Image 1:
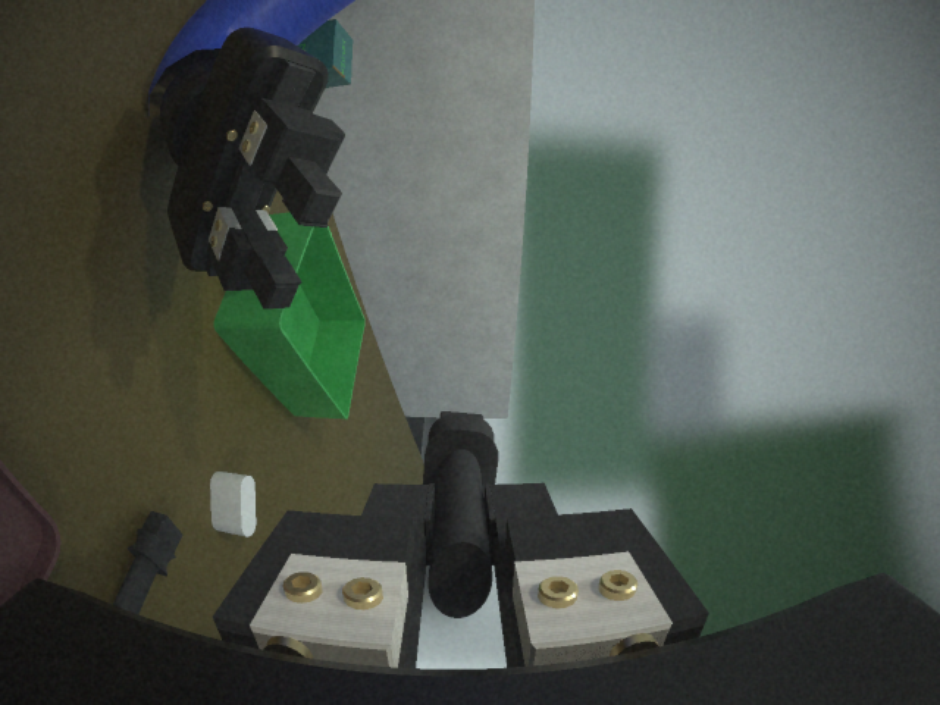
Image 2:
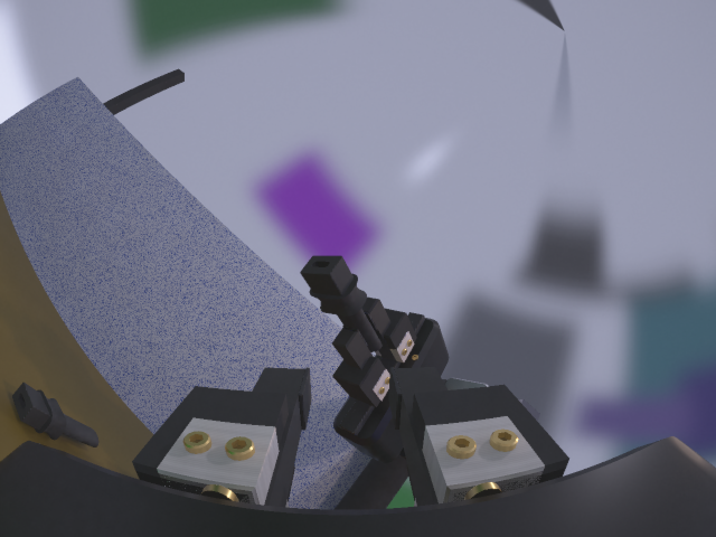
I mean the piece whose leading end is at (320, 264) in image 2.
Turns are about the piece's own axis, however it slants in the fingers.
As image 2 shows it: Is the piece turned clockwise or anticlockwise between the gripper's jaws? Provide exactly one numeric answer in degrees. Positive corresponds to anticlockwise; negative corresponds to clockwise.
6
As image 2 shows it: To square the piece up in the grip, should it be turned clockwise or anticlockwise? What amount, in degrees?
6 degrees clockwise
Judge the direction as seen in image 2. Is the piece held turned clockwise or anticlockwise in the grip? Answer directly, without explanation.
Anticlockwise
